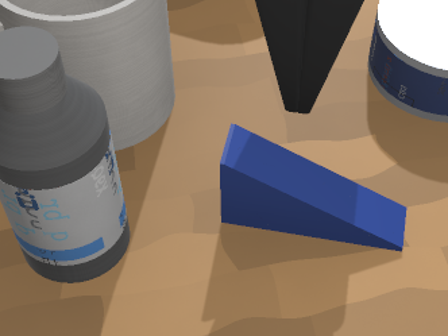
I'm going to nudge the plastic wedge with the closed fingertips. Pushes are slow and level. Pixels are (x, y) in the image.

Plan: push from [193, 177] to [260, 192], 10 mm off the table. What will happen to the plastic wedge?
It slides along with almost no turn.
